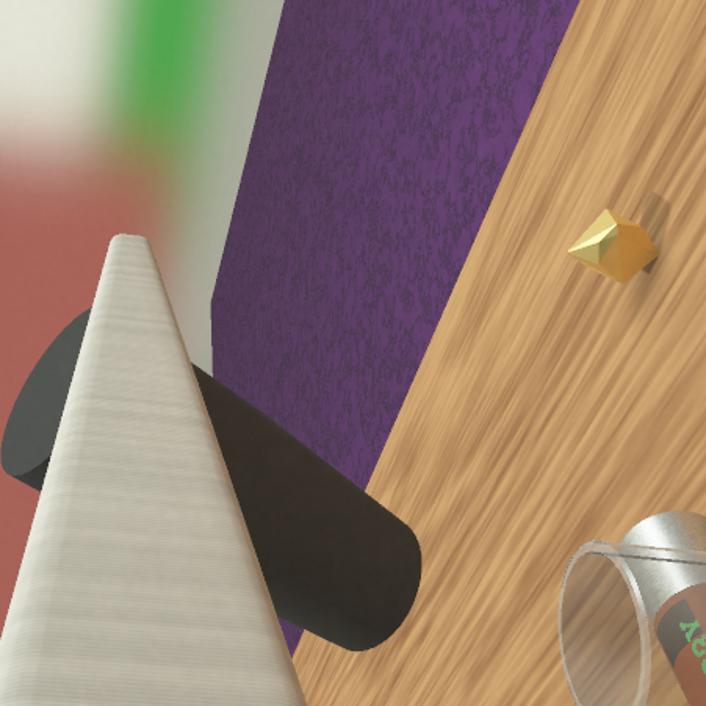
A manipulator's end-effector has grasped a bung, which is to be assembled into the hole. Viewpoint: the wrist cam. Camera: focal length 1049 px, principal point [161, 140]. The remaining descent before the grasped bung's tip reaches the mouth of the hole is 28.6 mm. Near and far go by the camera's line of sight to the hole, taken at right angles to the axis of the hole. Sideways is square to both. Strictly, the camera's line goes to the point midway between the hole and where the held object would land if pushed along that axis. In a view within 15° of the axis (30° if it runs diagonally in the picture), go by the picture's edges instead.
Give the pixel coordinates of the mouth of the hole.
[598, 636]

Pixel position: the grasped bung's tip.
[370, 582]

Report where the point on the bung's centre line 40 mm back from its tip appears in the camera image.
[92, 407]

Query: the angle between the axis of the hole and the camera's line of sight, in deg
63°

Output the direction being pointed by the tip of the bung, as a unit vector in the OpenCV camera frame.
[0.77, 0.57, 0.30]

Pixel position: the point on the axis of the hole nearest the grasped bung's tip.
[360, 614]

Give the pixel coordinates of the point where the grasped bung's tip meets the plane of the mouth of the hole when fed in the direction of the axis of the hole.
[613, 605]

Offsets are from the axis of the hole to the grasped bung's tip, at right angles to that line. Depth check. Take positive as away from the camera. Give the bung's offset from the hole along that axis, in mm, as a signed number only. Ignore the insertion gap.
-4.0

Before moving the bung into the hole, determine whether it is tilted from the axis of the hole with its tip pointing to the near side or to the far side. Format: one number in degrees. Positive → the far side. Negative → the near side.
25

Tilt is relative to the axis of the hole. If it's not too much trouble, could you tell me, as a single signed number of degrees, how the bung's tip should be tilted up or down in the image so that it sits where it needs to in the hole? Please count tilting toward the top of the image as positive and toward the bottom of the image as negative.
+20°

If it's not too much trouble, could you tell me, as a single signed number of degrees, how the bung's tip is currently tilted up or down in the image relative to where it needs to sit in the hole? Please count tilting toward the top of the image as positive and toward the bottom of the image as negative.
-20°
